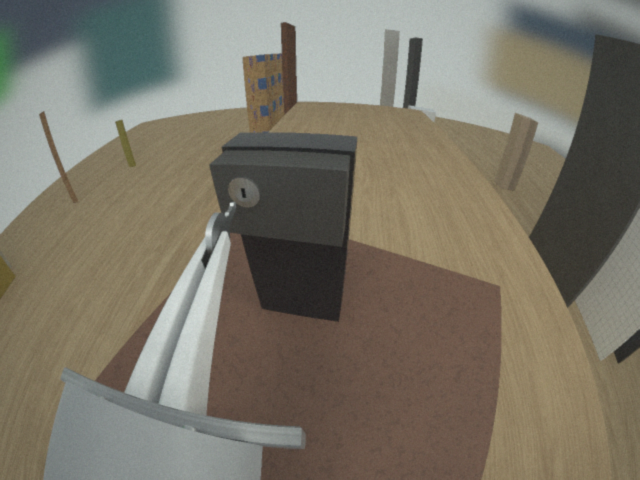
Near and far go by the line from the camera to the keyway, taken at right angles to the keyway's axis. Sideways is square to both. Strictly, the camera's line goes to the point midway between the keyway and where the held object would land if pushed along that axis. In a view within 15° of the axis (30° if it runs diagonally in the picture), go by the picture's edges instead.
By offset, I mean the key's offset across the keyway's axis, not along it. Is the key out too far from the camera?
Yes

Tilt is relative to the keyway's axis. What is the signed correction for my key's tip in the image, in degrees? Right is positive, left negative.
8°

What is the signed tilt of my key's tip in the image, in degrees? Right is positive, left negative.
-8°
